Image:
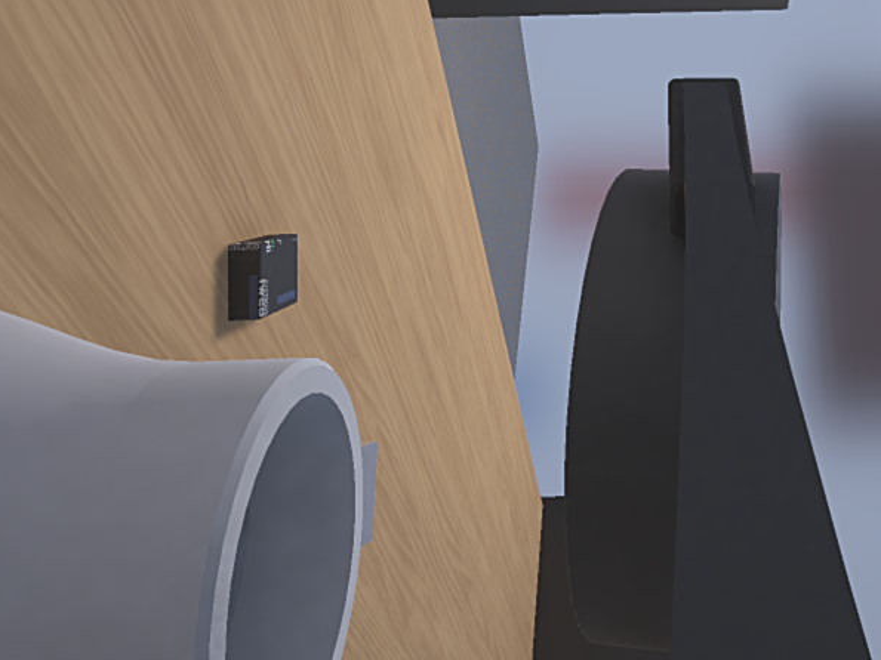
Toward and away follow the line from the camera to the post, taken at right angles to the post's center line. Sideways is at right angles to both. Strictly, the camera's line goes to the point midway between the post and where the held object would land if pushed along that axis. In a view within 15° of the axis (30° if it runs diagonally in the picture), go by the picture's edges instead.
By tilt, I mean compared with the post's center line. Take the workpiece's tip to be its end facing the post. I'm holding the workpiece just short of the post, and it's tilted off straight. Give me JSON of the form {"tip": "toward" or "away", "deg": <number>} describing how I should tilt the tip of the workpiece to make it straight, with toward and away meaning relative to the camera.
{"tip": "toward", "deg": 8}
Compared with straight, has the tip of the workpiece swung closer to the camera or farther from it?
farther
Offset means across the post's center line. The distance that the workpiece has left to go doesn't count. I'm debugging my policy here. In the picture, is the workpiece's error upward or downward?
Upward
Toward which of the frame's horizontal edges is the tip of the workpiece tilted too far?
Toward the top edge
